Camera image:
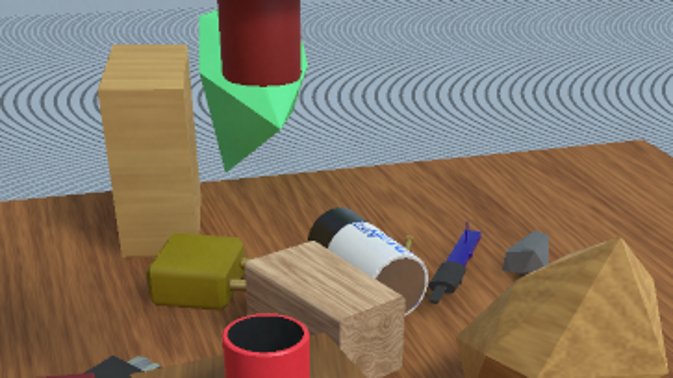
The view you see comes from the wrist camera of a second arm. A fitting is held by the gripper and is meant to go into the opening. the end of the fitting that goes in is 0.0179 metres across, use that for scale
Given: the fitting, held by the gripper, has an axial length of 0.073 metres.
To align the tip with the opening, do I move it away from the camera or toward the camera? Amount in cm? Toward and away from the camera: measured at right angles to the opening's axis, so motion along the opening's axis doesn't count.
0.0 cm
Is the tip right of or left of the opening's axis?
Right
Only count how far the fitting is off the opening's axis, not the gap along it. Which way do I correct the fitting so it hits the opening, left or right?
left
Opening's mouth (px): (265, 333)
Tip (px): (262, 77)
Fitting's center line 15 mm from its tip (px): (259, 3)
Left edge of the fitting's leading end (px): (224, 77)
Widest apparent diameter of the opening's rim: 77 px
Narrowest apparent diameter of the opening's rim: 37 px
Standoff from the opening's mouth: 6.5 cm
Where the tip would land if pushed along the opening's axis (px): (273, 332)
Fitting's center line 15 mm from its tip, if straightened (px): (258, 4)
